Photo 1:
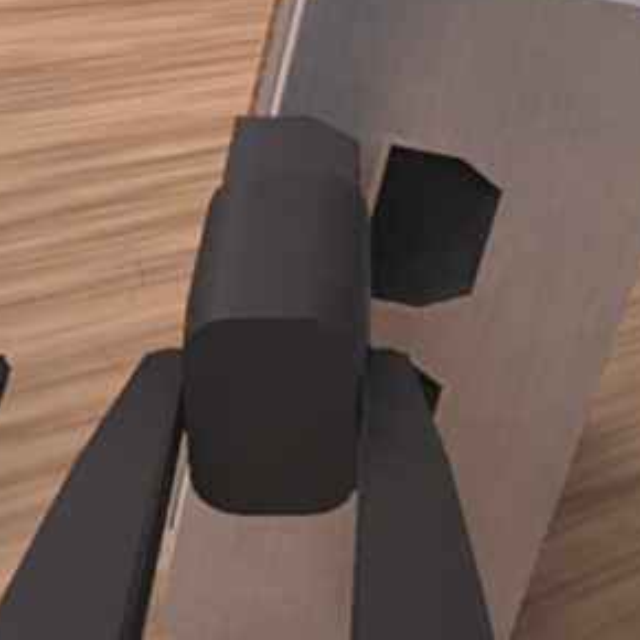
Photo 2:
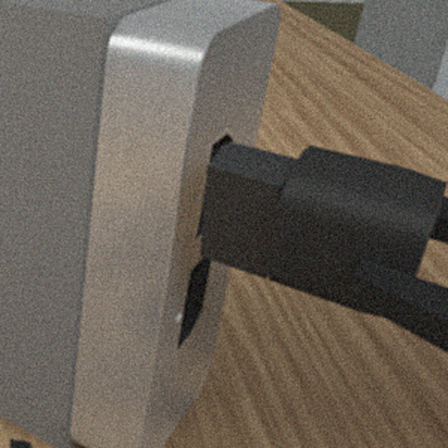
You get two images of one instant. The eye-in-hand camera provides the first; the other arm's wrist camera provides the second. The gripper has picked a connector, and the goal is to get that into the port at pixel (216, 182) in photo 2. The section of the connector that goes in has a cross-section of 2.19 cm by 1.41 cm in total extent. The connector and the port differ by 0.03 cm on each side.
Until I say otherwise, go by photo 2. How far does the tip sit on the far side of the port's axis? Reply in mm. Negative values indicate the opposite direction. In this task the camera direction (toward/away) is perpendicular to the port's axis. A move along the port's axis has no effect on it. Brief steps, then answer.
Photo 2: tip at [217, 193], port at [216, 182]
Photo 1: tip at [300, 195], port at [428, 231]
Let g be the gap along the axis, d the offset away from photo 2's camera, and s the offset downward in photo 2
s ≈ 2.0 mm
In photo 2 it looks 0.8 mm out along the axis: 0.96 g + 0.26 d = 0.8
In photo 1 it looks -14.9 mm across the axis (right is positive): 0.77 d - 0.63 s = -14.9
Solving: g = 5.6 mm, d = -17.7 mm
Final answer: -17.7
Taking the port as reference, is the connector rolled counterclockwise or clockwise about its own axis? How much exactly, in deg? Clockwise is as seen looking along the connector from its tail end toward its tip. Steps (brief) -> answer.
Across its tip, its midline runs from [213, 235] to [221, 146]
Matched to the port, that would run from [208, 241] to [226, 141]
So it's rolled about 14° counterclockwise
Final answer: counterclockwise, 14°
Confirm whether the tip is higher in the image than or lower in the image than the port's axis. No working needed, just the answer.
lower
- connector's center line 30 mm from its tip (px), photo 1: [276, 379]
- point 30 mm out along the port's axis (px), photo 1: [431, 412]
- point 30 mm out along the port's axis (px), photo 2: [364, 224]
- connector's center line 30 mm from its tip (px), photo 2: [388, 243]
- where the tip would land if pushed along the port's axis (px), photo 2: [189, 185]
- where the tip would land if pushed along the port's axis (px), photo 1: [303, 167]
